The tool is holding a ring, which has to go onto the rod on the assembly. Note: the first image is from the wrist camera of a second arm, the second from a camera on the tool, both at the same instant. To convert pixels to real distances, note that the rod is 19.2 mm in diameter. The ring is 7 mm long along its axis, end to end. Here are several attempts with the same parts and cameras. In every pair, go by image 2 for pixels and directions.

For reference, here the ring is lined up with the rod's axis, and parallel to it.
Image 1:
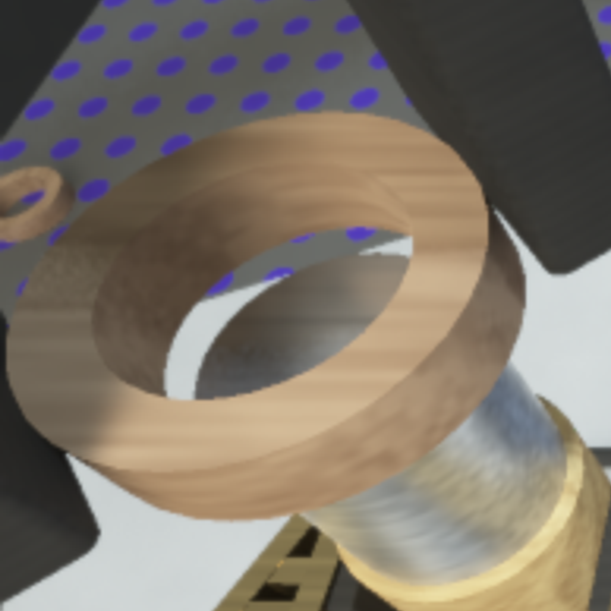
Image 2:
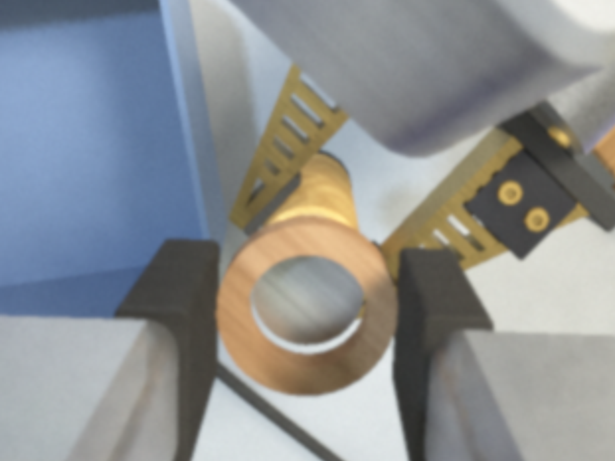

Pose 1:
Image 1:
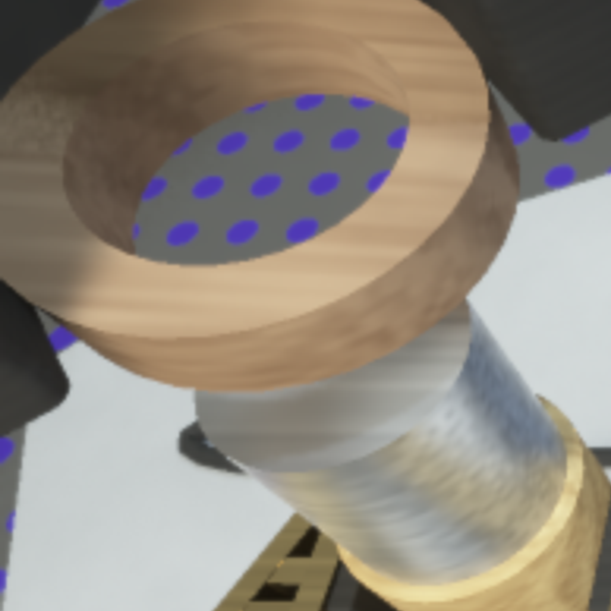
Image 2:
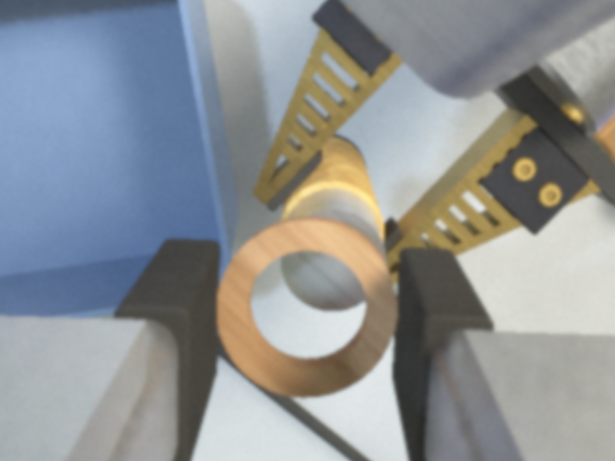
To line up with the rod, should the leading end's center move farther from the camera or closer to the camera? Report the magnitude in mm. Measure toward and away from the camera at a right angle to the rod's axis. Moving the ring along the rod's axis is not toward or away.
4.2 mm closer

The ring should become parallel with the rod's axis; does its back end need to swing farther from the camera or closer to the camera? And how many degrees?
7 degrees farther

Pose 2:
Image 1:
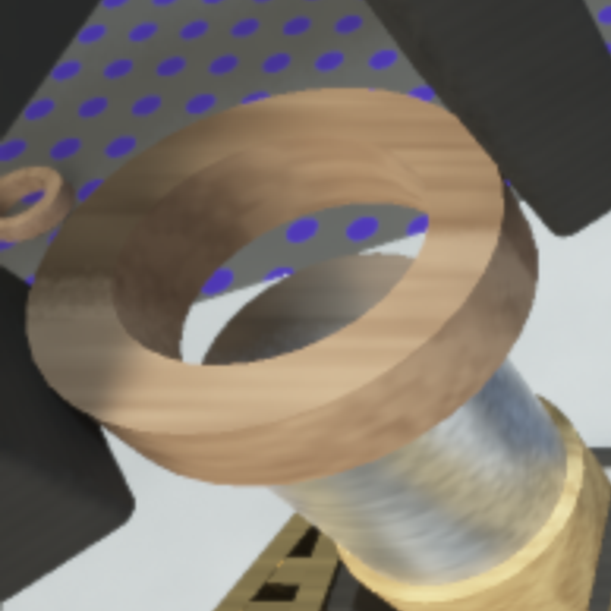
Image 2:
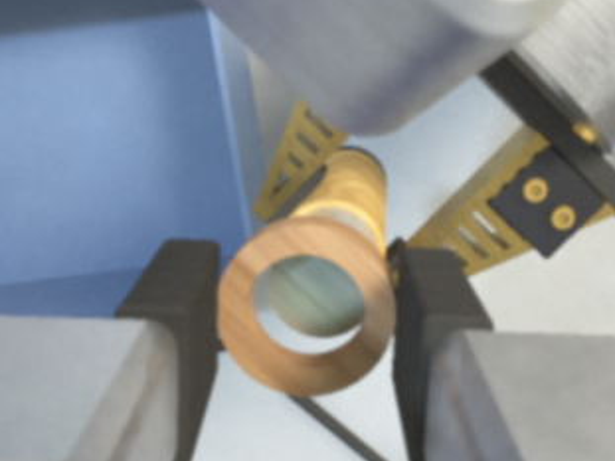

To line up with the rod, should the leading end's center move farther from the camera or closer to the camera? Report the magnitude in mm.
1.8 mm closer

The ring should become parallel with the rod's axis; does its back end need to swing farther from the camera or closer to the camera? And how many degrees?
0 degrees

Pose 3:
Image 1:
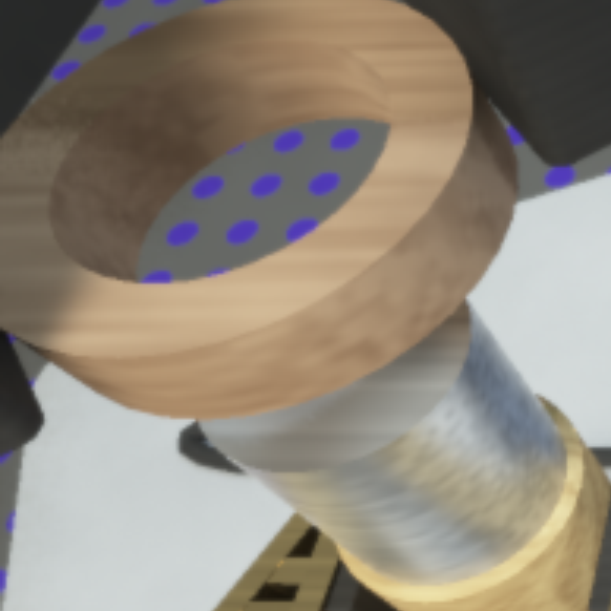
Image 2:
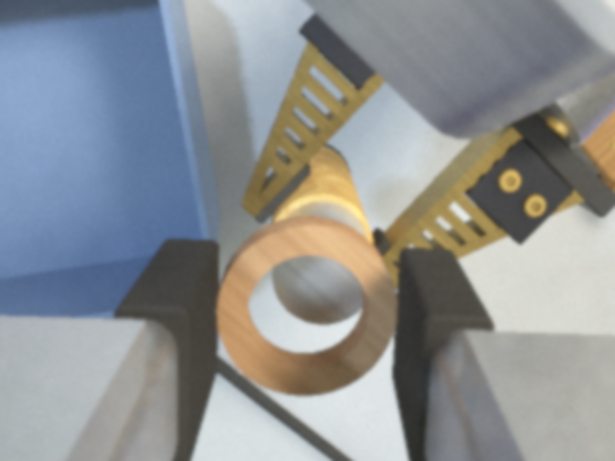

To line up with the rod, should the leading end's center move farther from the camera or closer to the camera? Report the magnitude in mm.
0.3 mm closer

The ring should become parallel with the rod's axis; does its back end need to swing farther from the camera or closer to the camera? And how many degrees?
1 degree closer
